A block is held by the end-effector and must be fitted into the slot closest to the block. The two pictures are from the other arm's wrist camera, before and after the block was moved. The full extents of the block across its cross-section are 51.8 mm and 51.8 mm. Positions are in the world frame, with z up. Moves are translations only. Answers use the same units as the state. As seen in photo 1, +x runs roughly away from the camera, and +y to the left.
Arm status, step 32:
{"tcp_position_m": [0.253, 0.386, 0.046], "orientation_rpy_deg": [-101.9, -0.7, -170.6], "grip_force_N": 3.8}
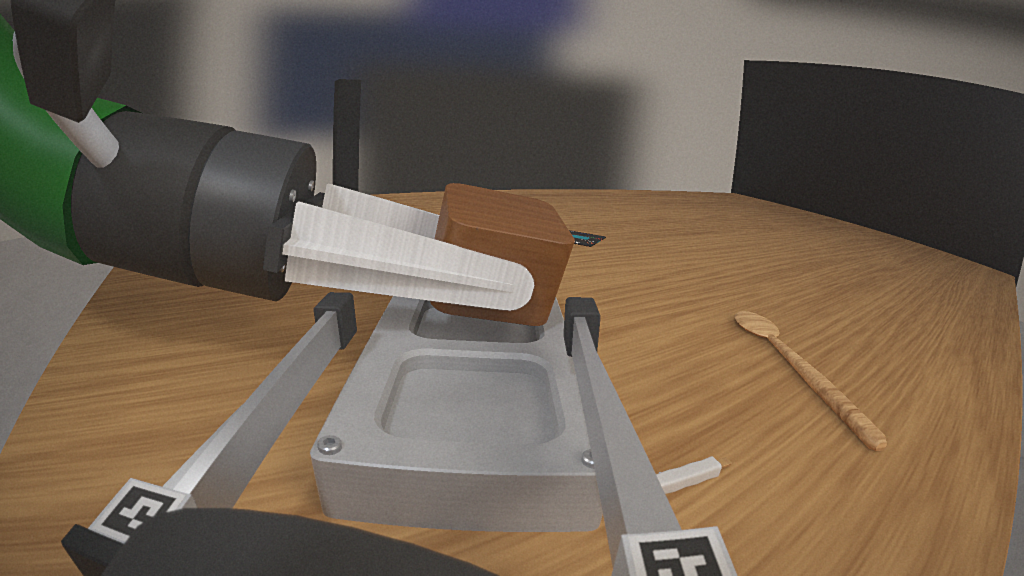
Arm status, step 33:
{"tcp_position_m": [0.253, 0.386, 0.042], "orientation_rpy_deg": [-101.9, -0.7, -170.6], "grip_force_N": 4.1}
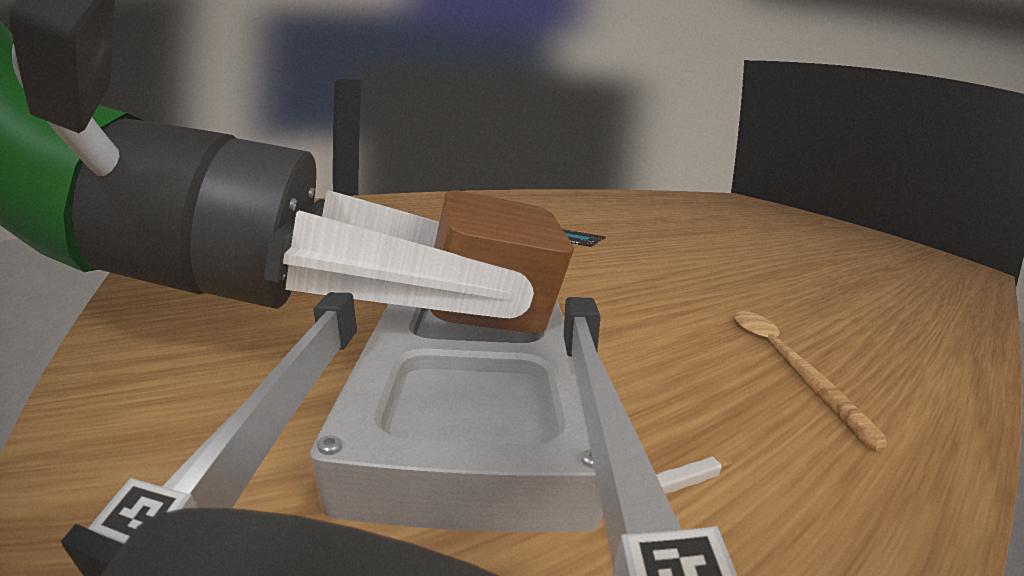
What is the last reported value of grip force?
4.1 N
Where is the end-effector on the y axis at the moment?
0.386 m
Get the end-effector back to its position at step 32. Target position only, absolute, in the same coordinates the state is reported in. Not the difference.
[0.253, 0.386, 0.046]
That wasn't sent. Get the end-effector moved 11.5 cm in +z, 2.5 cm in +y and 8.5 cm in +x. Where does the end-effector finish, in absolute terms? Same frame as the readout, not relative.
[0.338, 0.411, 0.157]
